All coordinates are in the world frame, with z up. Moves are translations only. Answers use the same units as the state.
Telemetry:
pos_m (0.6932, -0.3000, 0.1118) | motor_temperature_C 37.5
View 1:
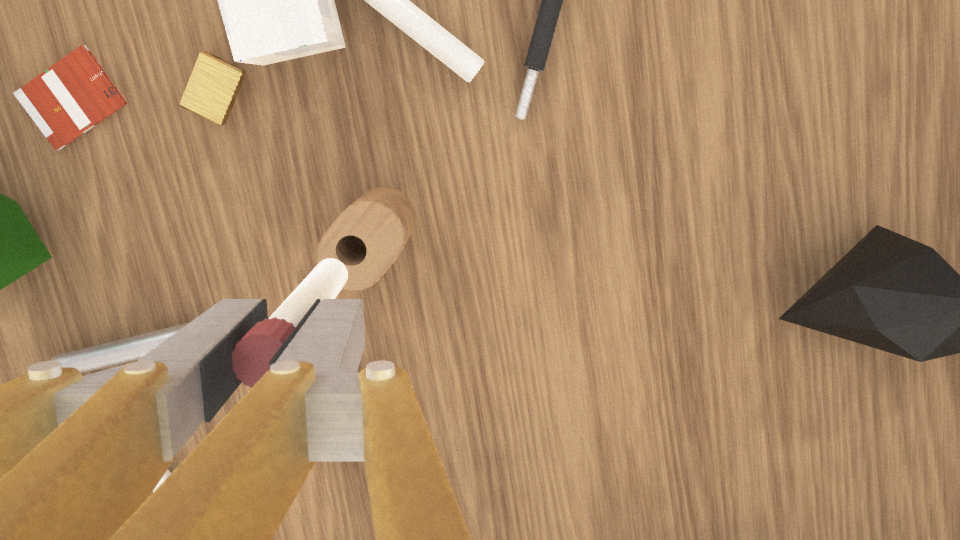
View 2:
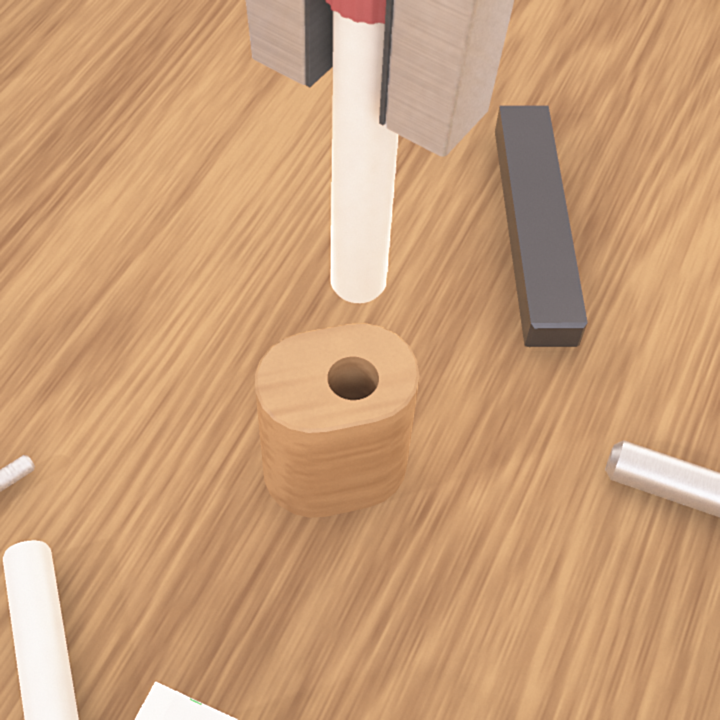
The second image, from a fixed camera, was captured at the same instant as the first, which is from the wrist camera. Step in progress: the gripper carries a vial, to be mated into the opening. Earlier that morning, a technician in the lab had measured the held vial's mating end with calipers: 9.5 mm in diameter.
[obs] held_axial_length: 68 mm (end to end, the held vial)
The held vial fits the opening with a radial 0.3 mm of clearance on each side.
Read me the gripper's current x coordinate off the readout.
0.6932 m
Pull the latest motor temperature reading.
37.5 C
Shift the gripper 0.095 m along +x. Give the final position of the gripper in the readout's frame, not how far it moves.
(0.7882, -0.3000, 0.1118)
